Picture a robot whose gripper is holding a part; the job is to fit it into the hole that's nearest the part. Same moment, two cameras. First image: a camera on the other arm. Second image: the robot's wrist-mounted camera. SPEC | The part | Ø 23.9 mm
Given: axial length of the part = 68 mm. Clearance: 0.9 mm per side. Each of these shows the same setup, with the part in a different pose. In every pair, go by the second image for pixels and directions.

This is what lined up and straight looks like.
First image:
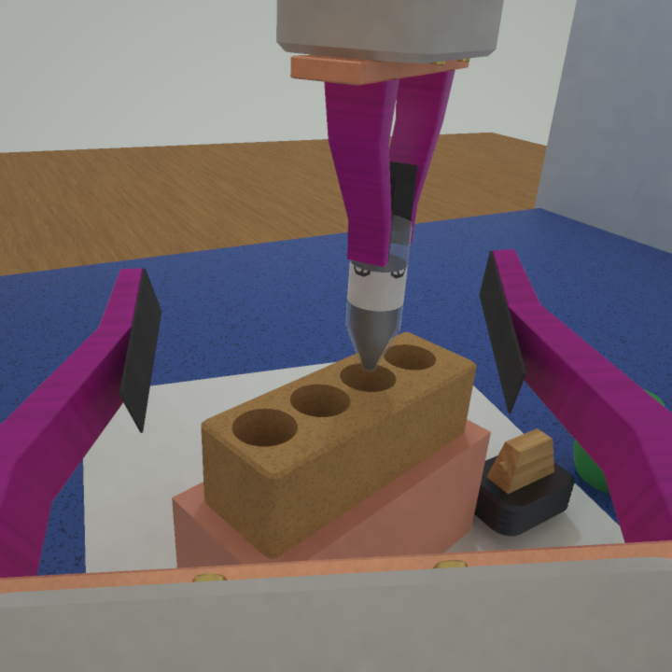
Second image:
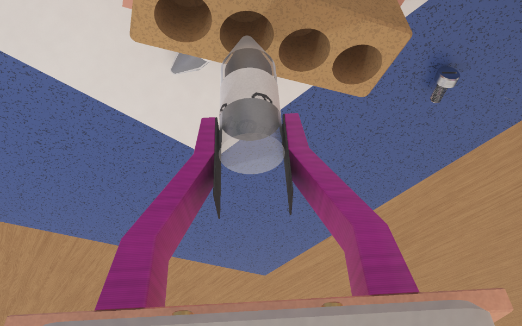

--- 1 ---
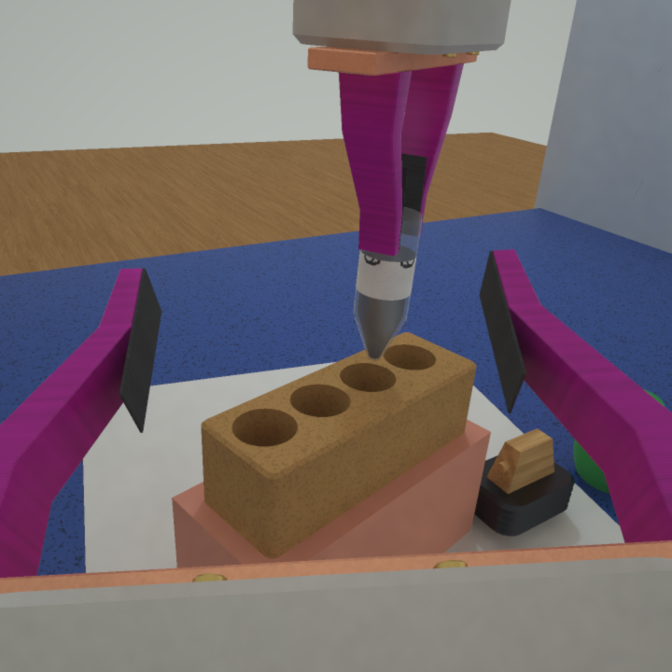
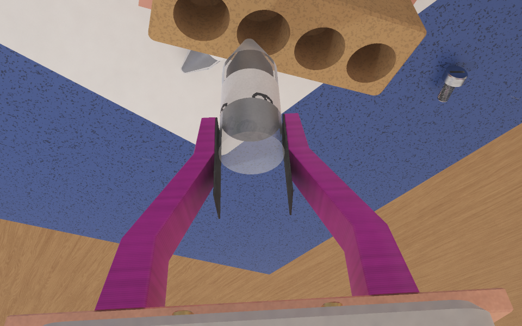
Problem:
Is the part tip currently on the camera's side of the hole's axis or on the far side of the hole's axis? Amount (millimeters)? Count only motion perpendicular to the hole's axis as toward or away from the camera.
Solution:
far side, 0.2 mm
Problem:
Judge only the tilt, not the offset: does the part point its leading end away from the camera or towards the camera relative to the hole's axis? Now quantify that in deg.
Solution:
away, 2 deg
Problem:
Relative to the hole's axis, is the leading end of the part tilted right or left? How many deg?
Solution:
right, 1 deg
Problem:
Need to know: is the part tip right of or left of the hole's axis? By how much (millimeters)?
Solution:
left, 7.1 mm
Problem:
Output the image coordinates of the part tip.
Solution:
(249, 44)

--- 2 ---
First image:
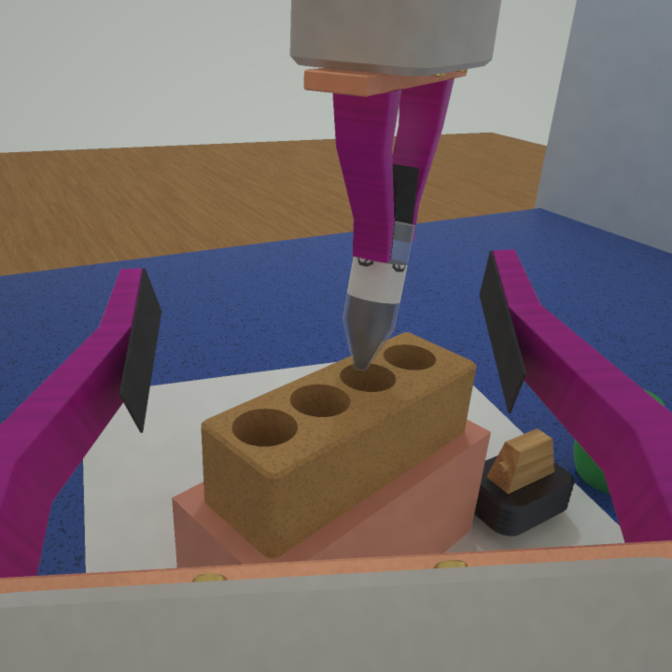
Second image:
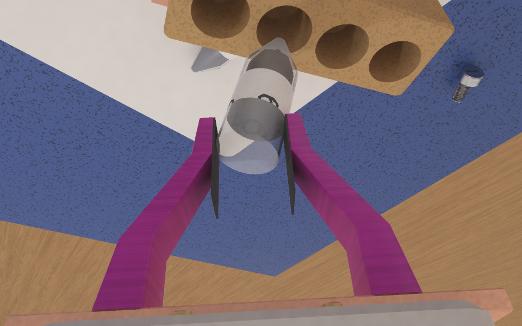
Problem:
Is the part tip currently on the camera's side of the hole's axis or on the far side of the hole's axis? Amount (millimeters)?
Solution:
far side, 4.7 mm
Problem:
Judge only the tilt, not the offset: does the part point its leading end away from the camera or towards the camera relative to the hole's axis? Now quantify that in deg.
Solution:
away, 3 deg
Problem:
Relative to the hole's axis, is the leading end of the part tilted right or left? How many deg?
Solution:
right, 14 deg
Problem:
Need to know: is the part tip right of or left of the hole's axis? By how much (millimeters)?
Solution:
left, 3.0 mm
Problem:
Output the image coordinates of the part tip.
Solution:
(279, 43)
